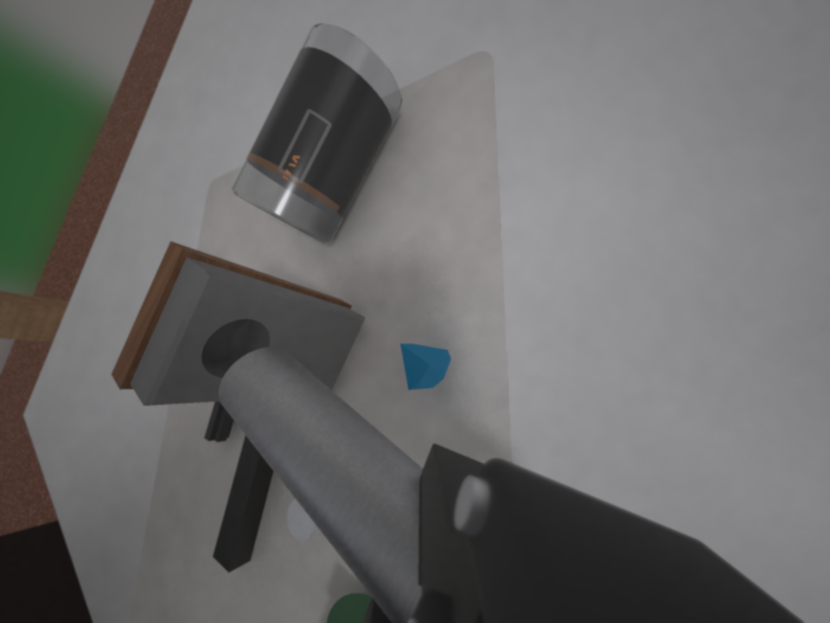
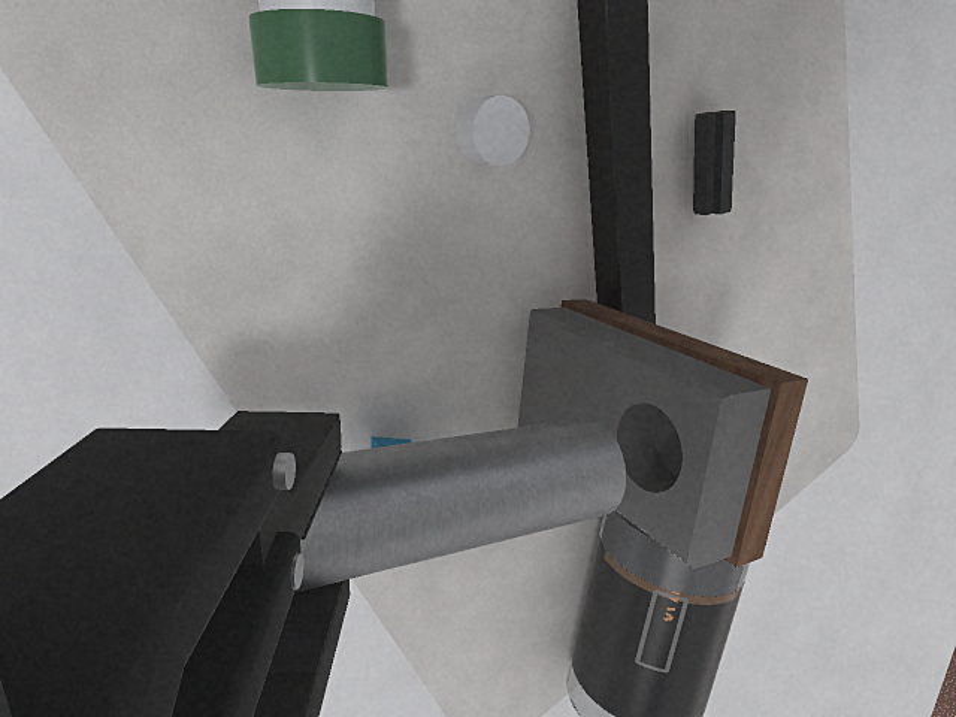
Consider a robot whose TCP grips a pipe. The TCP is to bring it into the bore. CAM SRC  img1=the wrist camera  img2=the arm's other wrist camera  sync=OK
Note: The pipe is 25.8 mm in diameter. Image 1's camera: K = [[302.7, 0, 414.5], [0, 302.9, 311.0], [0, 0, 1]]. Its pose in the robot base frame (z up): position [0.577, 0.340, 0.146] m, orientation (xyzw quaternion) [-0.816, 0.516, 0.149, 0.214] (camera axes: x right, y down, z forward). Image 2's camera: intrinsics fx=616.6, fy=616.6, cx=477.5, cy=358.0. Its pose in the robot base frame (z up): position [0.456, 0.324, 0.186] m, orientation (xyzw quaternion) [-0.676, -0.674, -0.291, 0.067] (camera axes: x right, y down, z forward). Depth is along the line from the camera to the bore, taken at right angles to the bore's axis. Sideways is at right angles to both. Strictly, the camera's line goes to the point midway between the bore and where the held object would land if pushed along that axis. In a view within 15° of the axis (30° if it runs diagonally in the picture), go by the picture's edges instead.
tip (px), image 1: (259, 380)
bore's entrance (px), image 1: (238, 348)
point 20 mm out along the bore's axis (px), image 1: (264, 372)
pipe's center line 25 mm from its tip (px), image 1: (299, 421)
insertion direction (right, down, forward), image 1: [-0.78, -0.37, 0.50]
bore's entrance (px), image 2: (647, 447)
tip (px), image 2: (591, 466)
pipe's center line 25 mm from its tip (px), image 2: (512, 481)
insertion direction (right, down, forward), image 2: [0.87, -0.08, 0.48]
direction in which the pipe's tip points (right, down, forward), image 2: [0.86, -0.06, 0.50]
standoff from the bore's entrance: 25 mm
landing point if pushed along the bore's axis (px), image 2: (659, 452)
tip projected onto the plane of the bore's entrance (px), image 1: (226, 349)

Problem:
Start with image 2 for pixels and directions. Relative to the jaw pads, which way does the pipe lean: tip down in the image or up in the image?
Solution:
down

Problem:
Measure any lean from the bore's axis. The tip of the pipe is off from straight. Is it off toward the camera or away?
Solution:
away

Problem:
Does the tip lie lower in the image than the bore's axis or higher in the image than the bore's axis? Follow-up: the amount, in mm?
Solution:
2 mm lower

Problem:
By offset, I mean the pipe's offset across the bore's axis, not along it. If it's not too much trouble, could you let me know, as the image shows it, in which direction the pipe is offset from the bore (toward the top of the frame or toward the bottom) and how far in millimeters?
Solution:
Toward the bottom of the frame, 2 mm

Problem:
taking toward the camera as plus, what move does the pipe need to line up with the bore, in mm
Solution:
-4 mm

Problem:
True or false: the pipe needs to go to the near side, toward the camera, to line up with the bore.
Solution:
False
